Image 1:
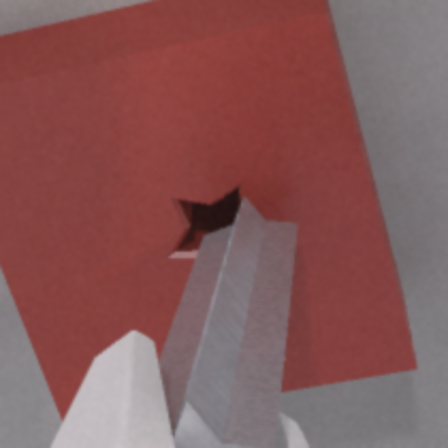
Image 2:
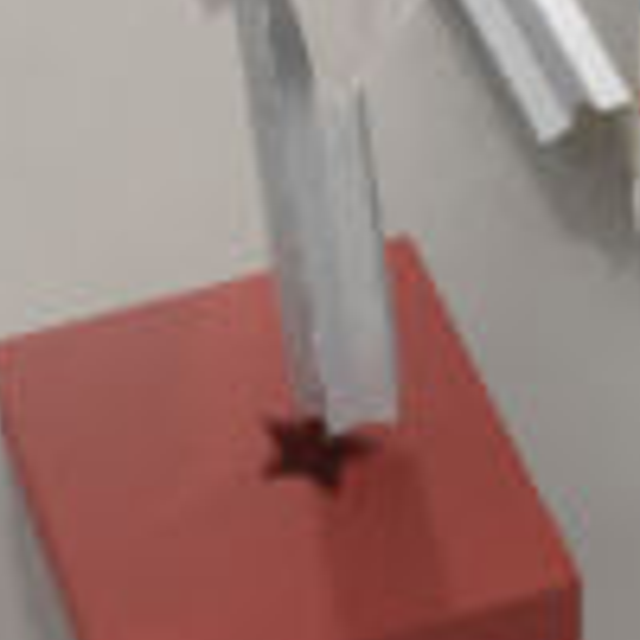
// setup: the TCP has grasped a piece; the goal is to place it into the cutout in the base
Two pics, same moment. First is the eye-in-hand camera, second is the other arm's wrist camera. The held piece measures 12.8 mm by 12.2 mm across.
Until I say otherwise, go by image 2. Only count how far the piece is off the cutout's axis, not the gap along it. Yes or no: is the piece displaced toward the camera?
No
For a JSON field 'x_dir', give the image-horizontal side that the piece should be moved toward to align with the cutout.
left
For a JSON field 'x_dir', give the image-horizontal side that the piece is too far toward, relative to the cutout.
right
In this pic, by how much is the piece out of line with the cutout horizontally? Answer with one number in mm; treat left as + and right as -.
-5 mm
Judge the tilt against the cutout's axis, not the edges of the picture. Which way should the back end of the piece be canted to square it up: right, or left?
It should be canted right.
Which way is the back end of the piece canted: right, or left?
It's canted left.
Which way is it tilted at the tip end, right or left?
right
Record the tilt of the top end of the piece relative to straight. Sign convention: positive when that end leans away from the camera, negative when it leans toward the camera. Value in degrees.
18°
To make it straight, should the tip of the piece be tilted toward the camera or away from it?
The tip should be tilted 18° away from the camera.
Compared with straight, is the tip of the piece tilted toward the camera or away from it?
The tip is tilted 18° toward the camera.
